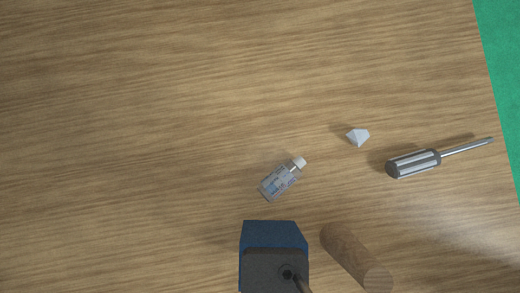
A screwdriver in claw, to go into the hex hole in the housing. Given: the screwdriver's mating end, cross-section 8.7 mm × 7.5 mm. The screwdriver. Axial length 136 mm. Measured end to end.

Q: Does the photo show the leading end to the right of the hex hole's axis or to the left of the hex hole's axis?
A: right

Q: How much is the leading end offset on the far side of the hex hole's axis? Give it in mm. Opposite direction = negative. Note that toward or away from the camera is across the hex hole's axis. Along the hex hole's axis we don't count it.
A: +4

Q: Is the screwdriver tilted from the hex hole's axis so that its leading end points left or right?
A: left

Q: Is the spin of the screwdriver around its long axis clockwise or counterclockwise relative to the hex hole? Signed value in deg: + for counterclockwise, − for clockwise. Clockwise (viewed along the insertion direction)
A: +1

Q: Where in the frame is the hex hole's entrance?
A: (287, 274)

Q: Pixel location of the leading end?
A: (296, 277)

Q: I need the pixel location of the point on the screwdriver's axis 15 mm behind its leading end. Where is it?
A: (303, 288)

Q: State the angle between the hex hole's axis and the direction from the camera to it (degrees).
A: 28°

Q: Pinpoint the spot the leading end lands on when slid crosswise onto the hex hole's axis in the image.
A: (287, 276)

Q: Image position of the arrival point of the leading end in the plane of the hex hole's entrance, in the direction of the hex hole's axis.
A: (296, 276)
